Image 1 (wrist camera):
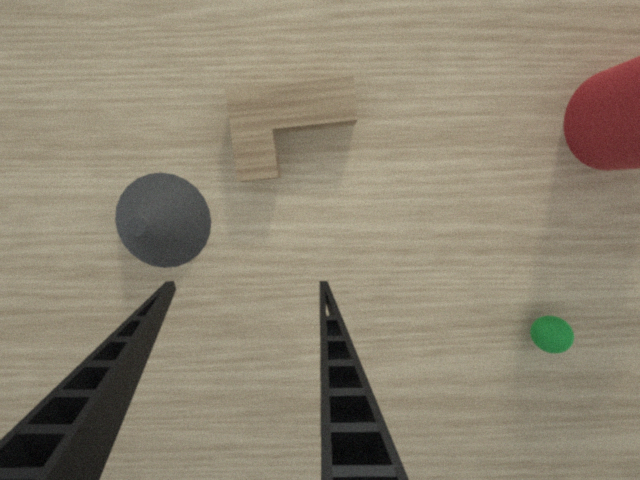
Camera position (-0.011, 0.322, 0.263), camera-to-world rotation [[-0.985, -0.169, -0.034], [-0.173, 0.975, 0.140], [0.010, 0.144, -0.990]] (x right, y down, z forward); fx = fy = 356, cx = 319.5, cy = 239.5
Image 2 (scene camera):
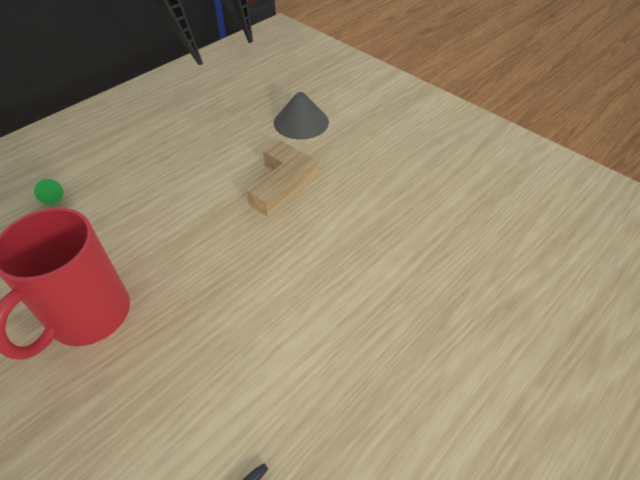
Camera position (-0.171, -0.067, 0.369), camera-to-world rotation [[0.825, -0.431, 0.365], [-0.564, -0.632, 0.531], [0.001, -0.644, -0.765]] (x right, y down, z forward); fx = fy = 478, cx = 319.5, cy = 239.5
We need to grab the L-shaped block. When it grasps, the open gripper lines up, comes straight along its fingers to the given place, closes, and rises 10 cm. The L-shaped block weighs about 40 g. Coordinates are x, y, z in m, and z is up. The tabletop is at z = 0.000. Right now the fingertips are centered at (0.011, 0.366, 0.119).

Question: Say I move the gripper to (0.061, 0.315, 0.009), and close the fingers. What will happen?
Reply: A finger hits the L-shaped block on the way in.

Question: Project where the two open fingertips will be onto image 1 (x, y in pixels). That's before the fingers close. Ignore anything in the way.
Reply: (174, 161) and (260, 161)

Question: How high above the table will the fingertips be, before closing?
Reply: 0.009 m
